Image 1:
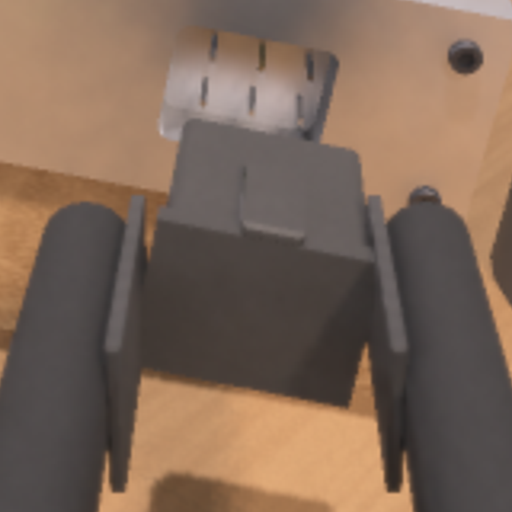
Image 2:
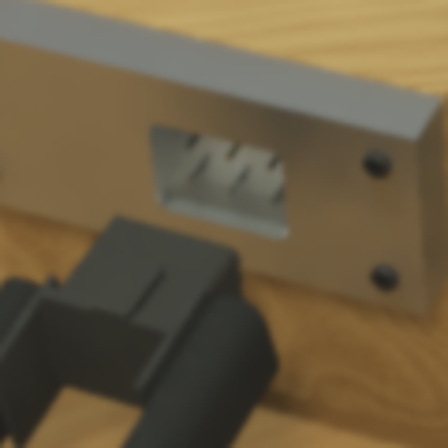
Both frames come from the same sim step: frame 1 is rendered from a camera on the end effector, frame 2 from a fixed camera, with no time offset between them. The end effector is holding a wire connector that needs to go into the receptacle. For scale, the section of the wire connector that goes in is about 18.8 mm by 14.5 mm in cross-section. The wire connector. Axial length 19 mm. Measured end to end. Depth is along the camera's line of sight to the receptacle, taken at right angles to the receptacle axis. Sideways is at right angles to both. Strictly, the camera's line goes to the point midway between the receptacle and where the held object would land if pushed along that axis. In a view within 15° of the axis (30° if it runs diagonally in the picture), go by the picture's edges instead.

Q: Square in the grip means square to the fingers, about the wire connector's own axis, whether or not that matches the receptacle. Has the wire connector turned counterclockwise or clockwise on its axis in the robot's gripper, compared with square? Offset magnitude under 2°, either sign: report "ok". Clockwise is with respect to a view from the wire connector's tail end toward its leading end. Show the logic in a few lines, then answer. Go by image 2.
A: Across its leading end, its midline runs from (116, 253) to (244, 289)
Square in the fingers, that would run from (119, 264) to (242, 278)
So it's rolled about 11° clockwise
So: Clockwise
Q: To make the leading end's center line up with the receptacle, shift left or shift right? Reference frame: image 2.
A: Left
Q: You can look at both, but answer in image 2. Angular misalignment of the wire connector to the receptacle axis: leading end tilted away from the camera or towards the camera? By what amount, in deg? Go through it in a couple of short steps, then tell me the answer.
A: If it were straight, the wire connector would be seen about 49° from end-on
It's seen about 49° from end-on
Its tail end leans 49 - 49 = 0°
So: 0°
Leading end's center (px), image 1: (260, 193)
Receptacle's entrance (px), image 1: (247, 96)
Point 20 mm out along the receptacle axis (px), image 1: (244, 196)
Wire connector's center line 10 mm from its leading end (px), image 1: (257, 253)
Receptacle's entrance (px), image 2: (217, 181)
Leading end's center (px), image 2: (180, 271)
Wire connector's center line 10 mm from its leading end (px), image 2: (145, 318)
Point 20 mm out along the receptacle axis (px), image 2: (153, 275)
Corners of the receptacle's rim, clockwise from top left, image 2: (147, 121), (281, 154), (288, 241), (156, 207)
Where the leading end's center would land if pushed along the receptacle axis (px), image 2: (232, 194)
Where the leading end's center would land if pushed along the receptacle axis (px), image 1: (260, 112)
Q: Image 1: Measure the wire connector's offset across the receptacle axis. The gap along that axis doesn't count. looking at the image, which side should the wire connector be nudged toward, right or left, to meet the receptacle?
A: left
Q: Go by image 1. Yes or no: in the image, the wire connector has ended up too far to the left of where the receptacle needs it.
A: No
